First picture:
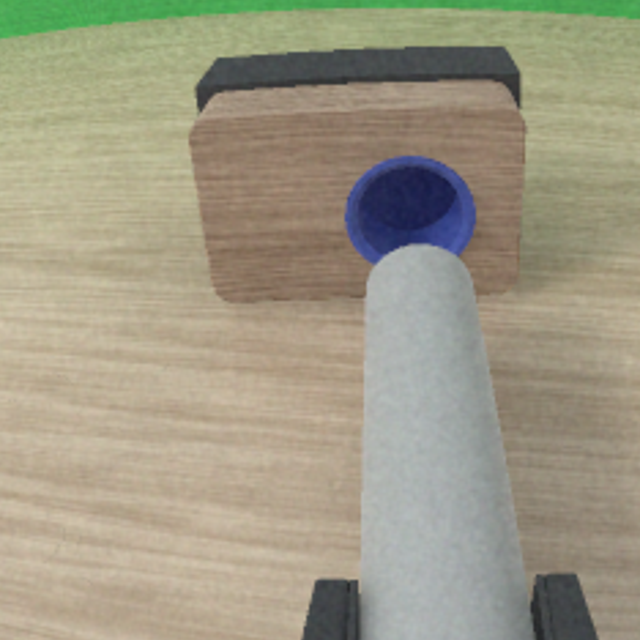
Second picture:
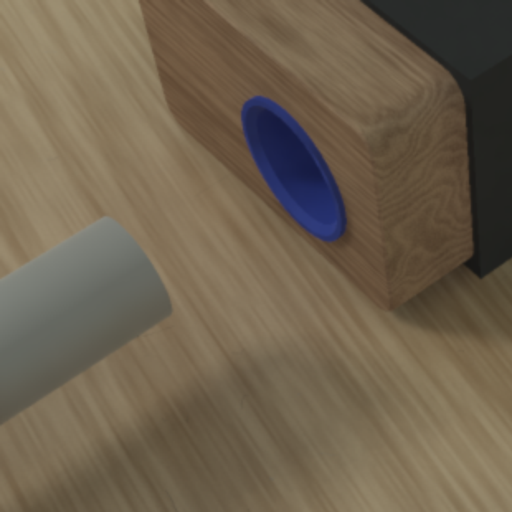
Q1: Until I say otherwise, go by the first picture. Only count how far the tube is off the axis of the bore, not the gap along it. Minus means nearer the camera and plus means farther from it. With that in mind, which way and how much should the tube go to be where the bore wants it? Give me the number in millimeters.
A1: +1.1 mm
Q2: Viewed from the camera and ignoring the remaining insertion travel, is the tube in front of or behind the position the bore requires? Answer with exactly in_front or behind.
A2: in_front
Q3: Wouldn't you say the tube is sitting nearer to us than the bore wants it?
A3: Yes
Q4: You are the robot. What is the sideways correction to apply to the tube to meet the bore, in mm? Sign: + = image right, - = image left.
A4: -1.0 mm
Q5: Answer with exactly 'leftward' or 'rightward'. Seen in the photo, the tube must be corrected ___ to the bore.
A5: leftward
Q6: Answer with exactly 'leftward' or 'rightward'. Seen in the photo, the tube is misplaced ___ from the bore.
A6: rightward
